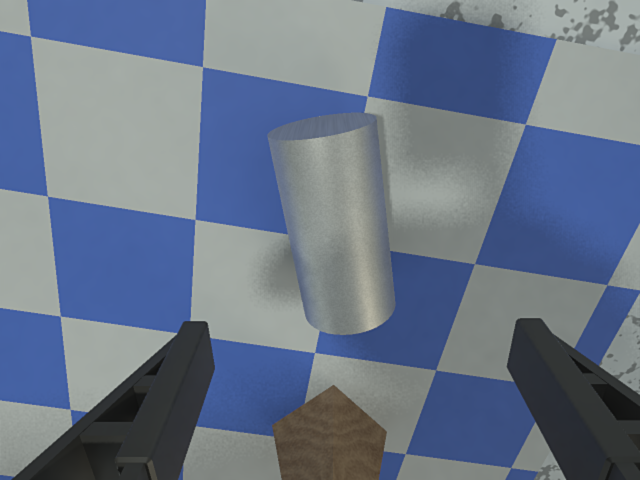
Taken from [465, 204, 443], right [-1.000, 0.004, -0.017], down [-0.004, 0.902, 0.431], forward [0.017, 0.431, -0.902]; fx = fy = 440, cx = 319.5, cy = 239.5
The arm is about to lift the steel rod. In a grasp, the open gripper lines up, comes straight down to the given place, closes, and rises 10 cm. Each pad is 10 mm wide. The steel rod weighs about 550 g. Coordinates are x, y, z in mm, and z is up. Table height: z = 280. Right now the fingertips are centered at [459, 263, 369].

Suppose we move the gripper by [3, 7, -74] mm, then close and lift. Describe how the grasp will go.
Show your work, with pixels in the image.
Open fingertips: [255, 230] and [424, 228]
Their height above the table: 15 mm
Way in: clear.
The fingers overlap it by 21 mm from their tips.
Width at the pads: 36 mm
Once gripped, the pads press on it about 5° from head-on.
Weight: about 550 g
Center of mass: [336, 224], 3 mm horizontally from the middle of where it's gripped
The pads can hold that.
Answer: It's held firmly, and lifts cleanly.

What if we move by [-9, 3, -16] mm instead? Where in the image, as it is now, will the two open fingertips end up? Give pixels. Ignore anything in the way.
[264, 312] and [520, 309]

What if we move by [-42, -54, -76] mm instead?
[386, 51] and [588, 46]

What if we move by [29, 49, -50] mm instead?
[181, 363] and [353, 362]

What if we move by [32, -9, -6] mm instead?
[67, 290] and [355, 287]

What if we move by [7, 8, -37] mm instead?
[219, 285] and [432, 283]

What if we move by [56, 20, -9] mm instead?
[4, 385] and [251, 384]
